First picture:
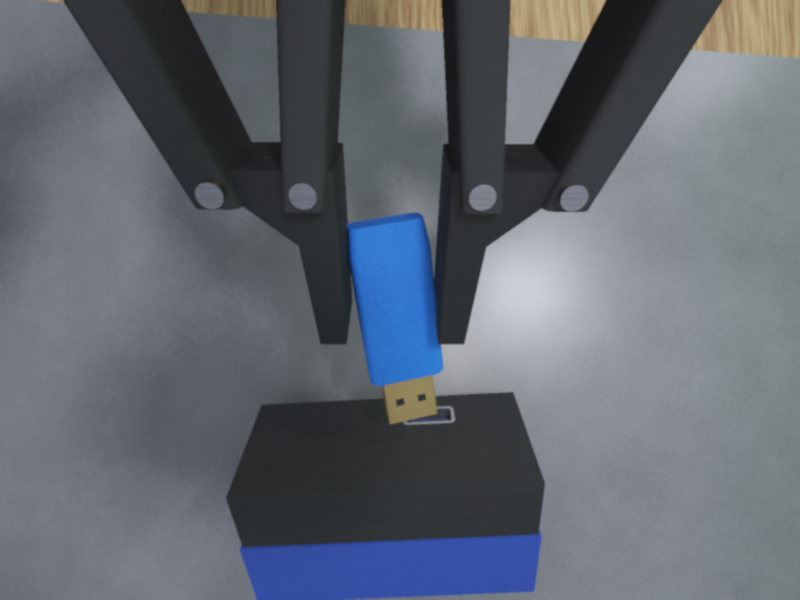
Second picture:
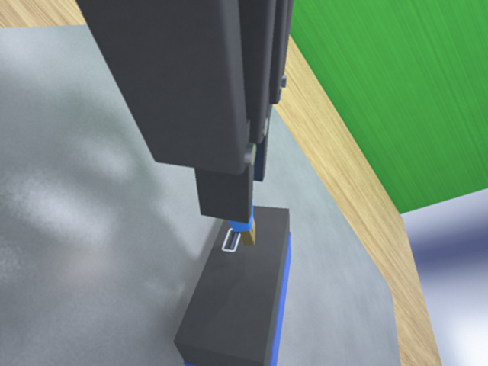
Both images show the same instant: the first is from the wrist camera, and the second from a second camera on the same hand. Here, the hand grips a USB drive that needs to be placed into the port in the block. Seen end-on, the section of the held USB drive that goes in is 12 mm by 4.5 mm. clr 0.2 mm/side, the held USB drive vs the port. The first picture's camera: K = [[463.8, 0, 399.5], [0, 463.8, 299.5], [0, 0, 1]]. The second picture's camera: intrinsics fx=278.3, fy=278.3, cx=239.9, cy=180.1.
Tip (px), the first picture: (411, 414)
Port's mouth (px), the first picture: (428, 415)
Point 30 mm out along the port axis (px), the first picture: (425, 322)
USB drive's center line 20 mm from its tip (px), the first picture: (401, 342)
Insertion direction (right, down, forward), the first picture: [0.06, 0.88, 0.47]
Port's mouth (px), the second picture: (232, 239)
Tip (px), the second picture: (249, 234)
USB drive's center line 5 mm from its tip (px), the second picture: (247, 227)
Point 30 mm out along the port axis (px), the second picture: (222, 191)
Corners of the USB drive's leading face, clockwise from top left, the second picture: (245, 224), (255, 223), (254, 245), (244, 246)
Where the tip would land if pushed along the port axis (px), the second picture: (252, 249)
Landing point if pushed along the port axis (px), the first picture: (413, 445)
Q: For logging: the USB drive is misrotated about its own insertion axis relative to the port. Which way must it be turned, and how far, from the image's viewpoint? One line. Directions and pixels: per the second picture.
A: clockwise 11 degrees
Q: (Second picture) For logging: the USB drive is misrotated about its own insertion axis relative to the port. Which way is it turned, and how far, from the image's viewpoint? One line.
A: counterclockwise 11 degrees
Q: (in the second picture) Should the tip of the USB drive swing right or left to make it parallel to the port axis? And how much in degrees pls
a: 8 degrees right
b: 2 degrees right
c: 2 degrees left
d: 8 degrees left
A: d
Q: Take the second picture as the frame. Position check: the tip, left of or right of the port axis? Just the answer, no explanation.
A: Right
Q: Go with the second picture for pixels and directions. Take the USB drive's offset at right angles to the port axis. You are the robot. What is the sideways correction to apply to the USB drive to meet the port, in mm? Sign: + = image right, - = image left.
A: -8.4 mm
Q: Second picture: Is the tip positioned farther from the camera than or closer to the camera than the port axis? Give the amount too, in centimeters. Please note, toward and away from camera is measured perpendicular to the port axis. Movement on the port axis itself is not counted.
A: 0.82 cm closer
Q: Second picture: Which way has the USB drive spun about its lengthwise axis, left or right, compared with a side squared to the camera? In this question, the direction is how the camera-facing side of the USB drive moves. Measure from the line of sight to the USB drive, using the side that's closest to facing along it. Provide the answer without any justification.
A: Left
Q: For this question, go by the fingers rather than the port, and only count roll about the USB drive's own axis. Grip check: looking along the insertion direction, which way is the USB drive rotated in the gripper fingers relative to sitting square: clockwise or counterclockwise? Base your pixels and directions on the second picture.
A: Counterclockwise
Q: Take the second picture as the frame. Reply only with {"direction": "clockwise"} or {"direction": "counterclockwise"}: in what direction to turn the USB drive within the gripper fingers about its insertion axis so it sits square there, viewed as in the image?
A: {"direction": "clockwise"}
